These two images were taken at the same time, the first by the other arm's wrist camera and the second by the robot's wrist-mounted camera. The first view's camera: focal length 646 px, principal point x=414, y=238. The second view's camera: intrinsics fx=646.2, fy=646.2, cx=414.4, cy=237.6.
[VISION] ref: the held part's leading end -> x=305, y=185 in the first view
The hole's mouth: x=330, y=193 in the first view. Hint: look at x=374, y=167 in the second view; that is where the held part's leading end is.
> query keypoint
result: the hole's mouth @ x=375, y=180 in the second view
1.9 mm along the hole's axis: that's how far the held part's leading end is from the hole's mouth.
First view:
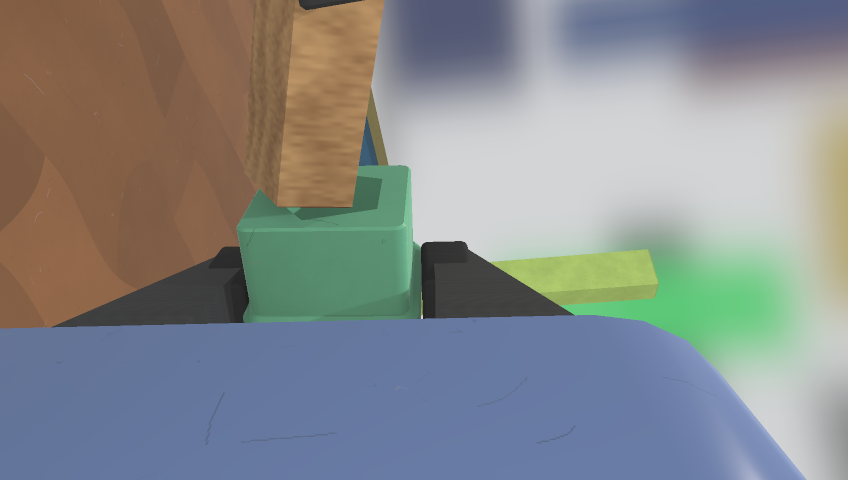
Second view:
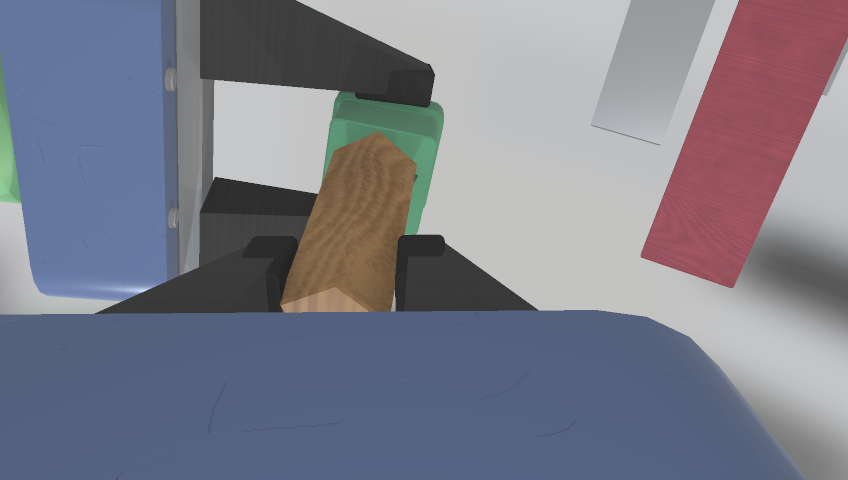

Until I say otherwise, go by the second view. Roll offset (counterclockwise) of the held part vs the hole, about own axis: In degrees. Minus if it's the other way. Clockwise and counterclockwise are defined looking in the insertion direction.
2
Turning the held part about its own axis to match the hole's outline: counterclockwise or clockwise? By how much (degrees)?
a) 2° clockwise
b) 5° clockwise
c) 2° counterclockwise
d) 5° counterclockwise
a
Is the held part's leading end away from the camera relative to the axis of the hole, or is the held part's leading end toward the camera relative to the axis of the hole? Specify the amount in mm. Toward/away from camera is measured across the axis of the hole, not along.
4 mm toward
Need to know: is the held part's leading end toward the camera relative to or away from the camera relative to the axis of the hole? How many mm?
4 mm toward
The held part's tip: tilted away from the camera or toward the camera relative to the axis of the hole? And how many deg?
12° toward
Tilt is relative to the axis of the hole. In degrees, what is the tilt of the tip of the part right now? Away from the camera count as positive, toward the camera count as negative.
-12°
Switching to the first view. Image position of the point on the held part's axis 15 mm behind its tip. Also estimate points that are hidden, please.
x=315, y=98
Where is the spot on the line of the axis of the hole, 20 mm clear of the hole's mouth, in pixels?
x=319, y=73
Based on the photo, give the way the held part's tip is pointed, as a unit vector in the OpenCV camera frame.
[-0.18, 0.85, 0.49]
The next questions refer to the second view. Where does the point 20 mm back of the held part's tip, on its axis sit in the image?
x=360, y=220
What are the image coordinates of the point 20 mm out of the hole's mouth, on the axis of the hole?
x=366, y=216
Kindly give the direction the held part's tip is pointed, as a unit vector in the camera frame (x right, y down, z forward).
[0.10, -0.63, 0.77]
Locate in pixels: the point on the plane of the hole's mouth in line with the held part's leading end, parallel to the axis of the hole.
x=375, y=164
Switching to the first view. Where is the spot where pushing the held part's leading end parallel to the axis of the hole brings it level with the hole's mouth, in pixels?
x=306, y=195
